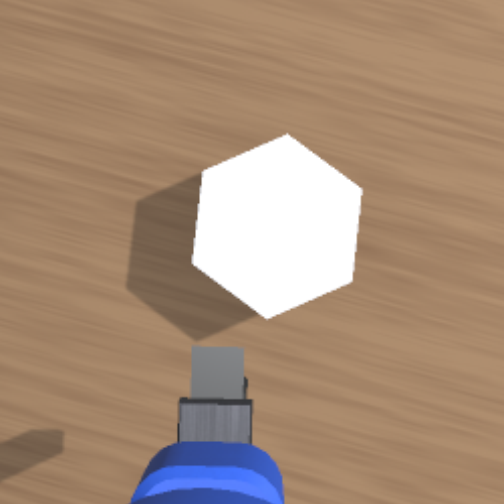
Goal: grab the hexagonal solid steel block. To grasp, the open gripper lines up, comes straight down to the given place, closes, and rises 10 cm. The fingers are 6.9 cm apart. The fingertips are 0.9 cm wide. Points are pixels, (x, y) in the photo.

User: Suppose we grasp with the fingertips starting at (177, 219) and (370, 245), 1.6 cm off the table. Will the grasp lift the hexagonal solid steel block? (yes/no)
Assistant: yes
